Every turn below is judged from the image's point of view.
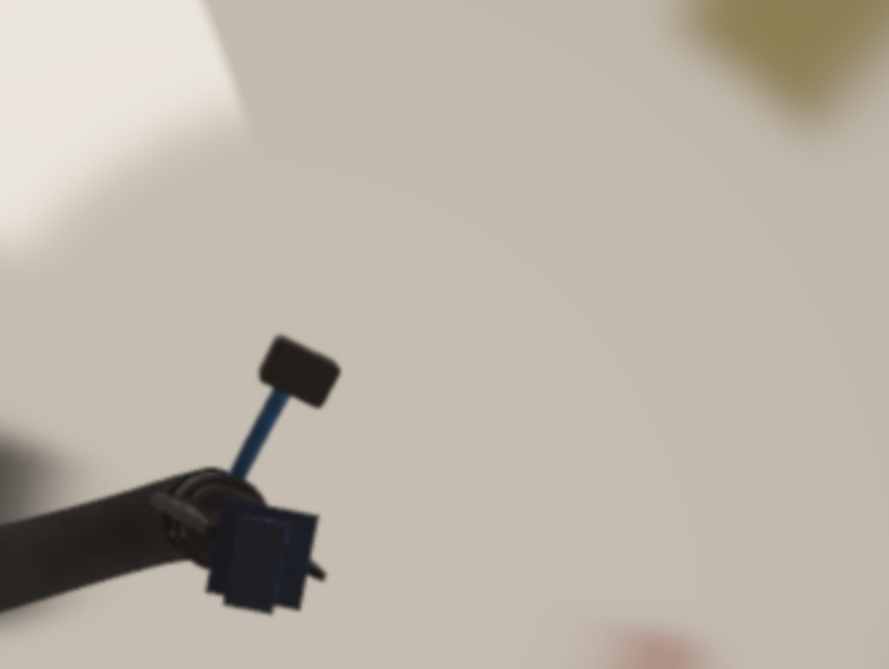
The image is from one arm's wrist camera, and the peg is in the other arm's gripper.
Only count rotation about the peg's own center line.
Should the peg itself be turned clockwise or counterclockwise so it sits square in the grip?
Clockwise
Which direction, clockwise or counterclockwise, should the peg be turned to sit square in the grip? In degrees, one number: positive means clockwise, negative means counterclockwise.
12
